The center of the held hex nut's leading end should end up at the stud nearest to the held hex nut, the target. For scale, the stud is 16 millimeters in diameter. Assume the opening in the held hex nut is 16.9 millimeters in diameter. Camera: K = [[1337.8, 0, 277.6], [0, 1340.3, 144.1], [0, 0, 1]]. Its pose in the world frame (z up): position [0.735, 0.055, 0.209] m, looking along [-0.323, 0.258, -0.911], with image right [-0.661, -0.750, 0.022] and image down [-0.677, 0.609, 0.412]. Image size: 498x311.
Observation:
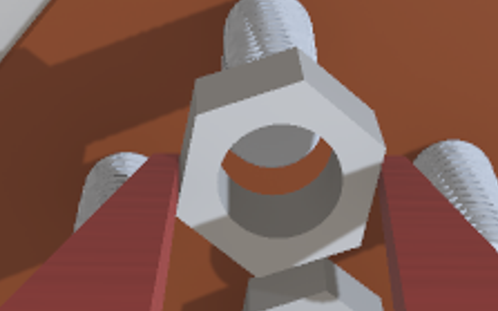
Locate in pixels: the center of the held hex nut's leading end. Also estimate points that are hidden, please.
[274, 141]
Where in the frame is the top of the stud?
[272, 121]
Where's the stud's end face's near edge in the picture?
[270, 76]
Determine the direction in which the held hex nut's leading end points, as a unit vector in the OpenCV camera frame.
[-0.06, -0.40, 0.92]
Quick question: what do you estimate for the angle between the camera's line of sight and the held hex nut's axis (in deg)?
23.6
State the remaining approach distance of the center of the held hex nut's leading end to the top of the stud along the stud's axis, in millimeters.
7.6 mm
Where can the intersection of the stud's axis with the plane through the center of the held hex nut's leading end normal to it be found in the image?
[273, 143]
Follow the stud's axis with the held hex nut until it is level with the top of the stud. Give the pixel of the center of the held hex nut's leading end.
[273, 120]
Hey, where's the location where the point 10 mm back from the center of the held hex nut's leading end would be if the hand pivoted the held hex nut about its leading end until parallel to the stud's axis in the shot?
[275, 172]
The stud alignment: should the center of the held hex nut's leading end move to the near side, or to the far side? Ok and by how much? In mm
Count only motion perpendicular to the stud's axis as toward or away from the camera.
0.2 mm to the far side
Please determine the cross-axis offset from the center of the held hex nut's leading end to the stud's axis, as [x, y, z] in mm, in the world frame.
[0.0, 0.2, 0.0]
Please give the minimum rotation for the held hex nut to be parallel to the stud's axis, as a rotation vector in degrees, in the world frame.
[-2, 1, 0]
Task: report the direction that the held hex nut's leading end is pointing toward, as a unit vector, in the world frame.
[0.01, 0.04, -1.00]
